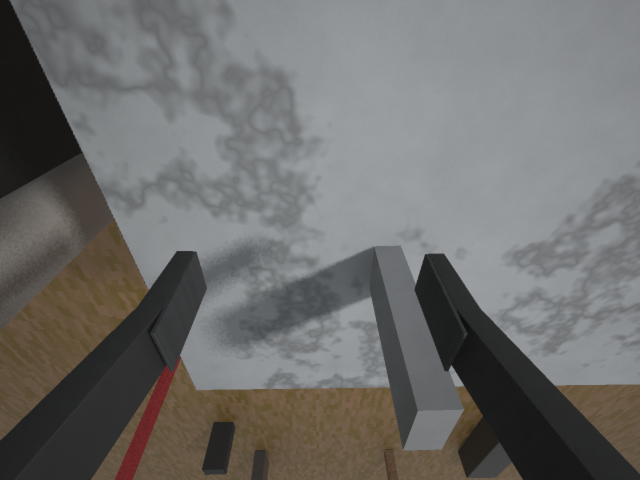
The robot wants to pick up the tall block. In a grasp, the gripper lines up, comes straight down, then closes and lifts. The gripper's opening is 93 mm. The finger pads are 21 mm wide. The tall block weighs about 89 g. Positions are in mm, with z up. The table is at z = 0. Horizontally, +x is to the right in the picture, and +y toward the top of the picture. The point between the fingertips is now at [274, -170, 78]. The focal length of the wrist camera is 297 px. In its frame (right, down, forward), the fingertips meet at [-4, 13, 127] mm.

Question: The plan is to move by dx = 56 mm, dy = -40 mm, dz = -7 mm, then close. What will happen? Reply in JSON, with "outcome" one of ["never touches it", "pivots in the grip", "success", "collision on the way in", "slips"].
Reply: {"outcome": "success"}

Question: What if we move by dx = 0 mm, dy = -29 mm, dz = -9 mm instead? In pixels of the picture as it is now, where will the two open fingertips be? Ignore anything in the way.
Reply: [220, 301] and [403, 302]

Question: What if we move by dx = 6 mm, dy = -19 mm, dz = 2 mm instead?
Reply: [224, 303] and [425, 304]

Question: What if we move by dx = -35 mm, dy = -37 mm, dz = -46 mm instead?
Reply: [182, 265] and [331, 266]

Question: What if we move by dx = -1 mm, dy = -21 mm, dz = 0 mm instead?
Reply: [211, 304] and [408, 305]

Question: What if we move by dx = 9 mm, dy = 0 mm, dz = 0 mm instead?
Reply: [224, 270] and [440, 272]

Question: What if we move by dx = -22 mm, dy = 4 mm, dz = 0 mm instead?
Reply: [146, 264] and [369, 266]

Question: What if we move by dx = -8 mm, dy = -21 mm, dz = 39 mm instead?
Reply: [160, 388] and [416, 387]

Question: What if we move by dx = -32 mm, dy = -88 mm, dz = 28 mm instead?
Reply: [163, 433] and [341, 432]
